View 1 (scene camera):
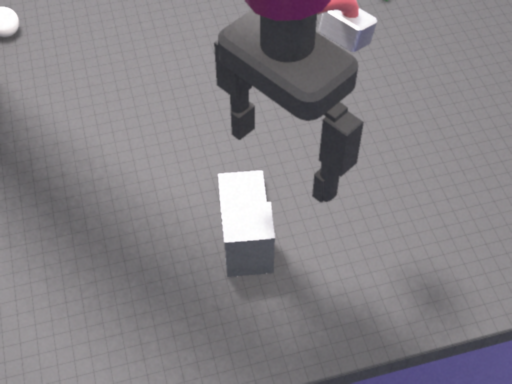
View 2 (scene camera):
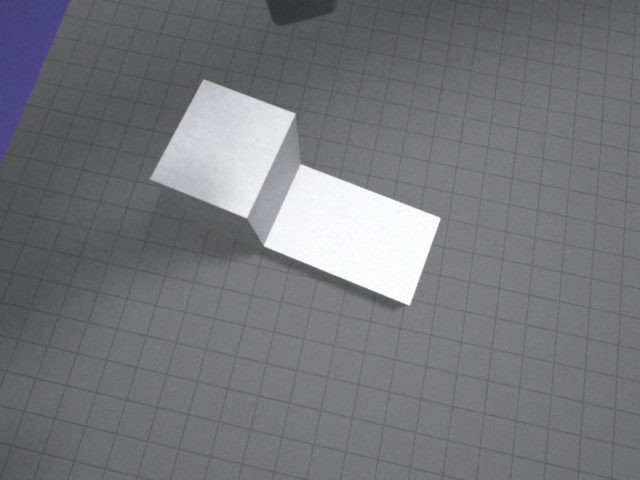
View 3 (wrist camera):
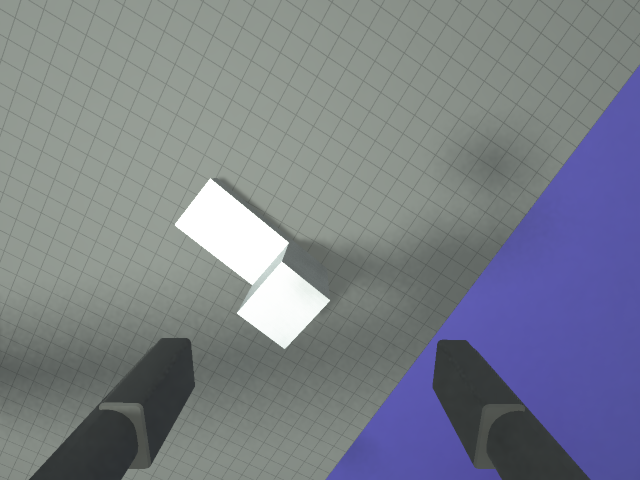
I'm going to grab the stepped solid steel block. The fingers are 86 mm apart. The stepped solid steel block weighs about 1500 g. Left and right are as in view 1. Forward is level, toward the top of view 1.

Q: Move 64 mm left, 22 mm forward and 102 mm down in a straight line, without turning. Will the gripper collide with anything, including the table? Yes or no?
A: Yes
